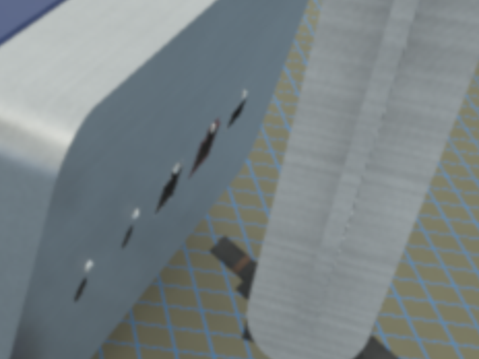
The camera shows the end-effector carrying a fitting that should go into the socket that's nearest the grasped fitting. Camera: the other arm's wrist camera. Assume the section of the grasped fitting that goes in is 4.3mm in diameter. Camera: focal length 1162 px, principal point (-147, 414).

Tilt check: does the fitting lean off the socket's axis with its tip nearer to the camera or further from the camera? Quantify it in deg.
4° nearer
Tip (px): (216, 243)
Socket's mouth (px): (127, 236)
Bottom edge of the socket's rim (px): (122, 247)
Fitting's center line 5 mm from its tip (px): (236, 260)
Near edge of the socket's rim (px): (125, 235)
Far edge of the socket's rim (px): (129, 237)
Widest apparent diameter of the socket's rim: 25 px
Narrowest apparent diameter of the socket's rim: 5 px
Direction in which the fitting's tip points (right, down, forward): [-0.70, -0.69, 0.18]
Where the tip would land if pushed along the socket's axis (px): (138, 212)
